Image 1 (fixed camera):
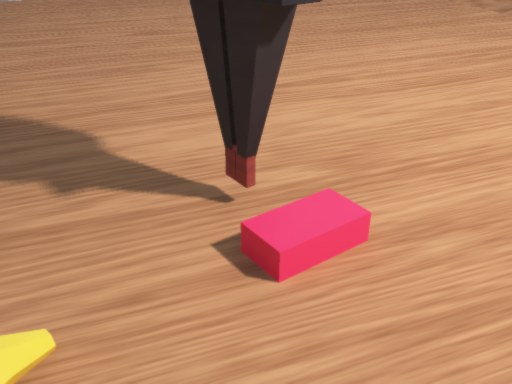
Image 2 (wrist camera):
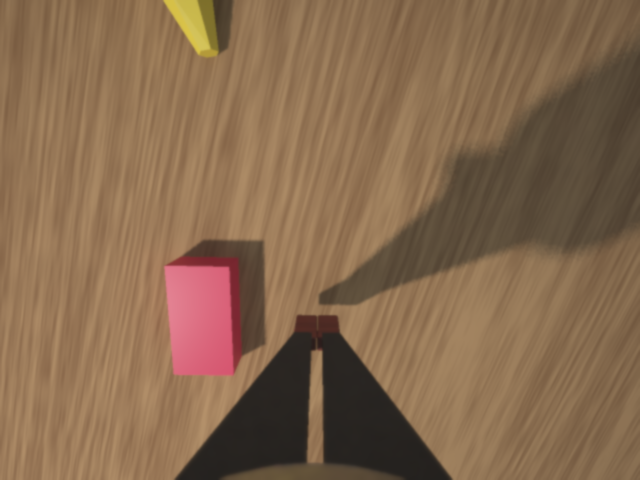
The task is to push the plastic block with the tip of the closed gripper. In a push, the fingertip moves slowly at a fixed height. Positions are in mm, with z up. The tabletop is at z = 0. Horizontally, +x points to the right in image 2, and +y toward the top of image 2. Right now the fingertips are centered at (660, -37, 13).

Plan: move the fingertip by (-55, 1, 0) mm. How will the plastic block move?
It slides along with almost no turn.
